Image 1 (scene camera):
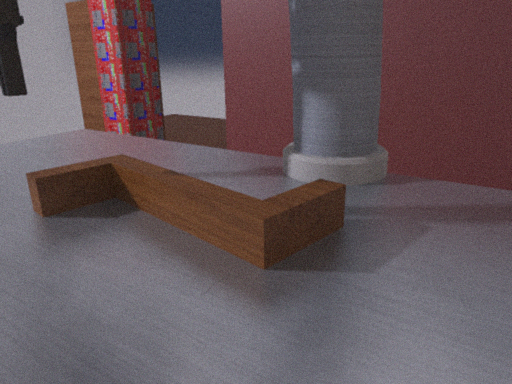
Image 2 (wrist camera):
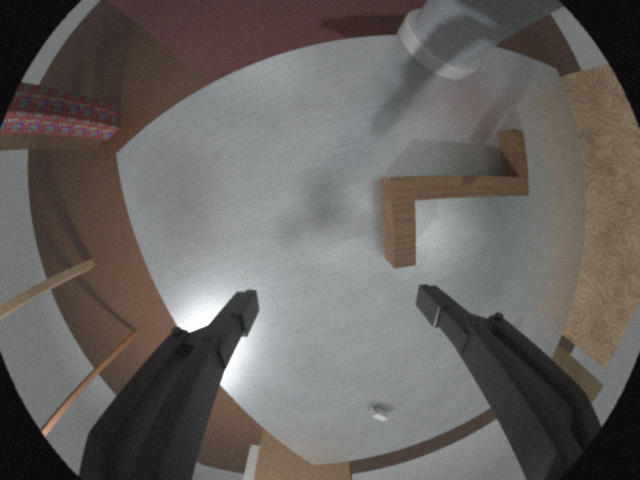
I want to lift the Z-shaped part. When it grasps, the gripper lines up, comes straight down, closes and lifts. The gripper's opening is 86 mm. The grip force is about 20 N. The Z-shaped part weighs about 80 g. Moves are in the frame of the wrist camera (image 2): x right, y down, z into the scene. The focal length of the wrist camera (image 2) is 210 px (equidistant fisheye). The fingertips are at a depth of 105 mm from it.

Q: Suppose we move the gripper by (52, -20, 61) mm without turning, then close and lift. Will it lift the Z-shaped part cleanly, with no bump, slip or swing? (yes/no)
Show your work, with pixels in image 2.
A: Open fingertips: (344, 254) and (438, 251)
Their height above the table: 13 mm
Way in: clear.
The fingers overlap it by 14 mm from their tips.
Width at the pads: 18 mm
Once gripped, the pads press on it head-on.
Weight: about 80 g
Center of mass: (469, 186), 92 mm horizontally from the middle of where it's gripped
The pads can hold that.
Answer: yes
